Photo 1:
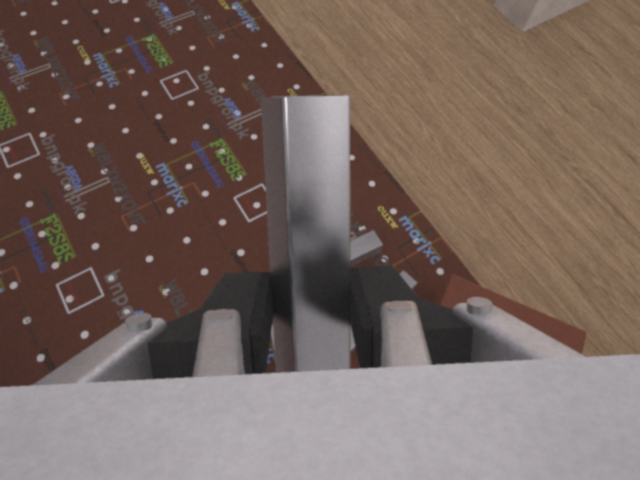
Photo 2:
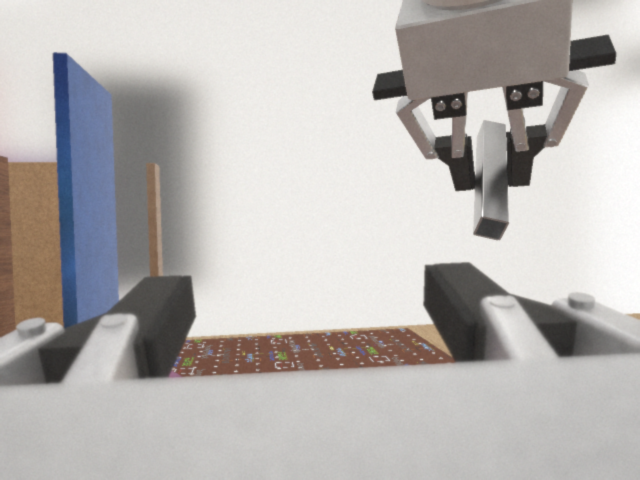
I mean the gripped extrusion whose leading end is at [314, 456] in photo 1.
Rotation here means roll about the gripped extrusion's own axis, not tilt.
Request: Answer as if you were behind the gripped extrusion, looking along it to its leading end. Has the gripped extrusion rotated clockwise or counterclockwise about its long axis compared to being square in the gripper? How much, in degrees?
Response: counterclockwise, 21.5°

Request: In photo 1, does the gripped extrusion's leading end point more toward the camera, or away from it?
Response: away

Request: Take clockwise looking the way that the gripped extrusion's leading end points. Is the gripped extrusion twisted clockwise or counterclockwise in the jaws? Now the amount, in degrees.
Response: counterclockwise, 21.5°

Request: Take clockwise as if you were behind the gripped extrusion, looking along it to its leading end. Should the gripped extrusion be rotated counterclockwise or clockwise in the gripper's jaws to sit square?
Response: clockwise

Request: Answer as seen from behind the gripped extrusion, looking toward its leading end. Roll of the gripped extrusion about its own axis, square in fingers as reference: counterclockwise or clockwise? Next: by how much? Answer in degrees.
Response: counterclockwise, 21.5°
